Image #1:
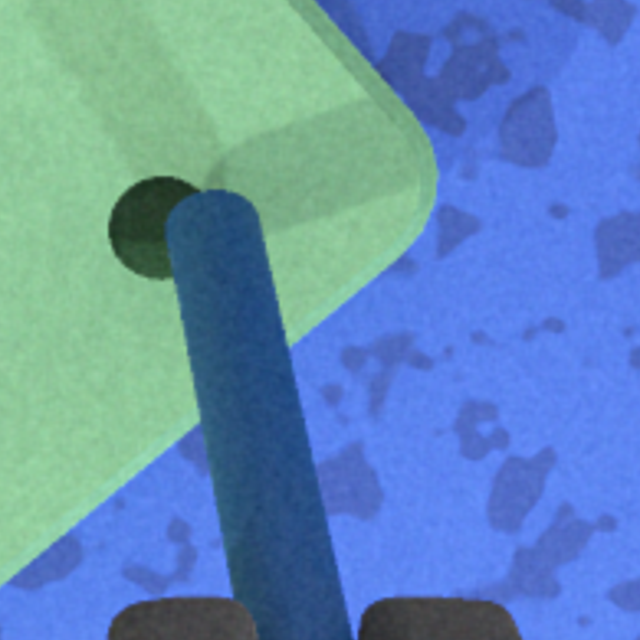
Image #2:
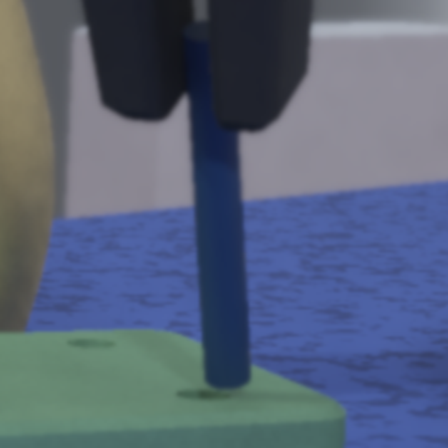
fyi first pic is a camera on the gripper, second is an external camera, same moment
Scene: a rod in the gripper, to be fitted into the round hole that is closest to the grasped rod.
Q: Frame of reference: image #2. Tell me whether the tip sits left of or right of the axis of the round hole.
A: Right
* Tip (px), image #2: (227, 376)
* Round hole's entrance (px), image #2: (203, 395)
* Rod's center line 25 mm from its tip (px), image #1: (280, 560)
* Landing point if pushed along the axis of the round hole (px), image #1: (208, 219)
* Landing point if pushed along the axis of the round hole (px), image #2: (227, 396)
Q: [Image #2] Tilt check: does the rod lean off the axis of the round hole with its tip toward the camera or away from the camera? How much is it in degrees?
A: Away, 23 degrees
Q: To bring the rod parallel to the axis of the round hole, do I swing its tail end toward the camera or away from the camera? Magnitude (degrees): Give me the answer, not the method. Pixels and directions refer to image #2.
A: Away, 23 degrees
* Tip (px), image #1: (212, 227)
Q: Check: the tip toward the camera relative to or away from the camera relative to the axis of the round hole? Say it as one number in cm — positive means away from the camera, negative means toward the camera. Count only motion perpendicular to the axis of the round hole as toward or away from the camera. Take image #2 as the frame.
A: 0.0
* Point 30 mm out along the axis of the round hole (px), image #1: (230, 380)
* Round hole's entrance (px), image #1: (161, 228)
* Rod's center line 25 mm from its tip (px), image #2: (215, 149)
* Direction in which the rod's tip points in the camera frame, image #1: [0.00, -0.59, 0.81]
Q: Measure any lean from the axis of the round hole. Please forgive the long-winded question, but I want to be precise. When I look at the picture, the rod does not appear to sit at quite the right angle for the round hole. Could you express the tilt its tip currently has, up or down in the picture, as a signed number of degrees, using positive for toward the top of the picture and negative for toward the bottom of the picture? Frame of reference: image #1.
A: +23°
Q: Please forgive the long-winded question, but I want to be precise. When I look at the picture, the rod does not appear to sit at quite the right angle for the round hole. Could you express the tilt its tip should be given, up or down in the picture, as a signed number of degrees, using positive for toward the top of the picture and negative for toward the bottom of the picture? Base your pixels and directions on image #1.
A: -23°
